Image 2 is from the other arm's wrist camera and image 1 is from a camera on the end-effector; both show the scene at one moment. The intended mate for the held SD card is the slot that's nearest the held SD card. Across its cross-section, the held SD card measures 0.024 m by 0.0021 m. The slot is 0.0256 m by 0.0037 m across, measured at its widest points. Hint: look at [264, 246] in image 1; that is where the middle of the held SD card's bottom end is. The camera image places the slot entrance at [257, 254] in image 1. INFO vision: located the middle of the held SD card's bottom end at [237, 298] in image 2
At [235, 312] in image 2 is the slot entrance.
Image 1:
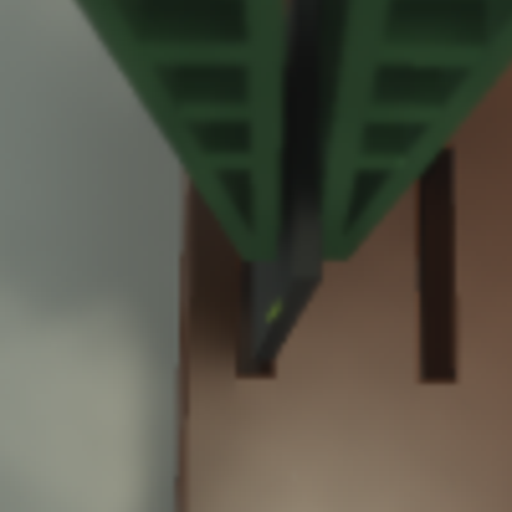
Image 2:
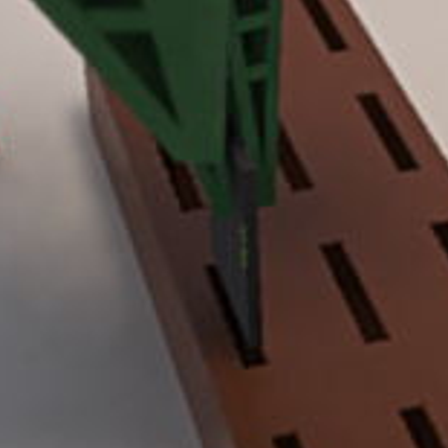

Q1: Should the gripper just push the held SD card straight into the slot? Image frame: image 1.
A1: Yes. It's lined up and straight, so guide it straight in.
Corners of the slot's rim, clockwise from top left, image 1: [241, 137], [276, 138], [274, 376], [238, 375]
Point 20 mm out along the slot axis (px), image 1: [280, 190]
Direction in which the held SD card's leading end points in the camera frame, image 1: [-0.10, 0.16, 0.98]
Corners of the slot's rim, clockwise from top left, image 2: [204, 265], [226, 261], [268, 363], [244, 368]
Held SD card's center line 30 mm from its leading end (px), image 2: [227, 132]
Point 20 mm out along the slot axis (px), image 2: [228, 206]
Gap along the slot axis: 2.6 mm
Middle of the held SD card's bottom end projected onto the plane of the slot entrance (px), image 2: [237, 311]
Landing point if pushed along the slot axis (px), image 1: [262, 253]
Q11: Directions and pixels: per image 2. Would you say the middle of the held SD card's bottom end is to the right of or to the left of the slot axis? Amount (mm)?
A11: Right, 0.4 mm
